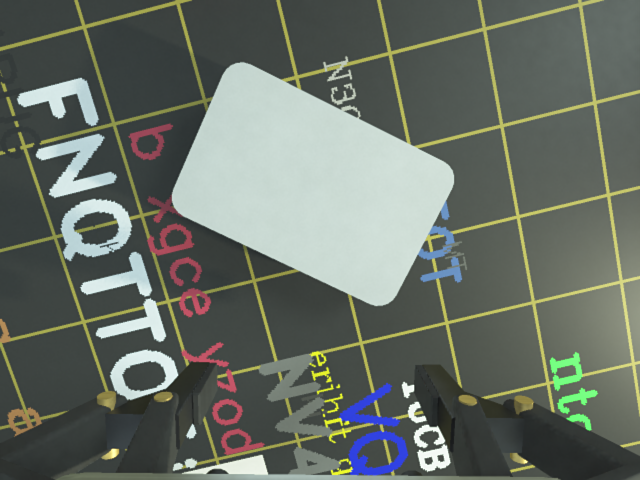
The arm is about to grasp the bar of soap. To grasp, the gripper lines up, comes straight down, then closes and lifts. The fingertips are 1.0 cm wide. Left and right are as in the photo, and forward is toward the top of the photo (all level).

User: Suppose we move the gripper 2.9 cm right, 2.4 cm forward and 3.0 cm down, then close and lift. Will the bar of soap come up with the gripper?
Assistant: No.
